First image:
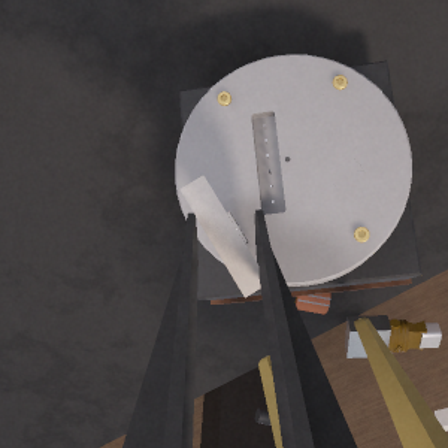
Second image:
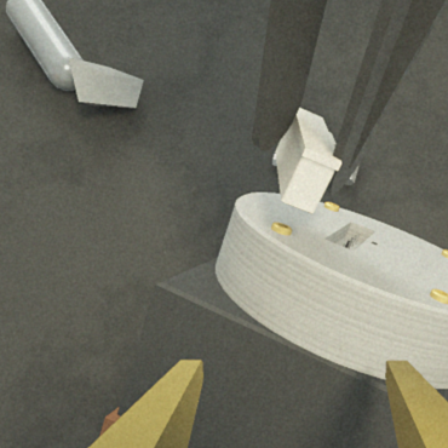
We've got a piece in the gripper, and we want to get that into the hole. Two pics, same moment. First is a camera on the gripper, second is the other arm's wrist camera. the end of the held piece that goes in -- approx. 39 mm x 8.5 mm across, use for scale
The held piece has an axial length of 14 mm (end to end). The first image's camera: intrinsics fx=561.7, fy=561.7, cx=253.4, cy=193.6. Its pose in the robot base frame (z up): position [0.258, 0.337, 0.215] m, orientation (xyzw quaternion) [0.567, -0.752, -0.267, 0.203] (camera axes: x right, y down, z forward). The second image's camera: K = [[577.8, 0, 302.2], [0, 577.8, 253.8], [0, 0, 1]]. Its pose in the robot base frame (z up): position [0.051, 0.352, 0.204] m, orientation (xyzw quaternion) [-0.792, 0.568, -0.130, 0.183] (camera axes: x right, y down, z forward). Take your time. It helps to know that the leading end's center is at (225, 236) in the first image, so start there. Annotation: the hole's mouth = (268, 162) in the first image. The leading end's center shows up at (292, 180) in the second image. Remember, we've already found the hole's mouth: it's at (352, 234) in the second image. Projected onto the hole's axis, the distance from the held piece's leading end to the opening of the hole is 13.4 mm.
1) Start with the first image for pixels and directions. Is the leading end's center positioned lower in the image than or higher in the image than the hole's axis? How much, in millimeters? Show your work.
Leading end at (225, 236), hole at (268, 162)
Gap along the axis ≈ 13.4 mm
Pushed straight in, it lands at (231, 241)
Its miss has a component of 78.1 px down in the image
Scale that way ≈ 2.64 px/mm
Offset = 78.1 / 2.64 = 29.6 mm
=> 29.6 mm lower

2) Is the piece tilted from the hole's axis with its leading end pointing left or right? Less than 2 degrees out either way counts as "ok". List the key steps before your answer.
Leading end at (225, 236)
10 mm back along its center line: (224, 236)
If it were straight, that would be at (220, 233)
The difference has a component of 4.2 px right
At about 3.0 px/mm, that's 4.2 / 3.0 = 1.4 mm
Its tail end leans asin(1.4 / 10) = 8° that way, so its leading end points left
=> left

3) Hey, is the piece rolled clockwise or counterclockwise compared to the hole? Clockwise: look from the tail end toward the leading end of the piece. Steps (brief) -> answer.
Across its leading end, its midline runs from (214, 243) to (236, 230)
Matched to the hole, that would run from (213, 238) to (237, 235)
So it's rolled about 25° counterclockwise
=> counterclockwise

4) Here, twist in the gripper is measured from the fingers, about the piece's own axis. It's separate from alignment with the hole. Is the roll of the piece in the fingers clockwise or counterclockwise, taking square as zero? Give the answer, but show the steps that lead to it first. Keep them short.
Across its leading end, its midline runs from (214, 243) to (236, 230)
Square in the fingers, that would run from (213, 237) to (237, 236)
So it's rolled about 28° counterclockwise
=> counterclockwise

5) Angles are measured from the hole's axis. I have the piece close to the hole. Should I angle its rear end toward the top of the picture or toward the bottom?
Top

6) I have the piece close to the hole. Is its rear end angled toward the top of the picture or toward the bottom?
Bottom
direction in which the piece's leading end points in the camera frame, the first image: [-0.02, 0.09, 1.00]
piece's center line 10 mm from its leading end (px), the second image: (307, 146)
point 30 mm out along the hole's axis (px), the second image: (388, 143)
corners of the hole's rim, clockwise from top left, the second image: (323, 238), (351, 221), (375, 231), (353, 251)
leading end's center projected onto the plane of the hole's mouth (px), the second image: (276, 226)
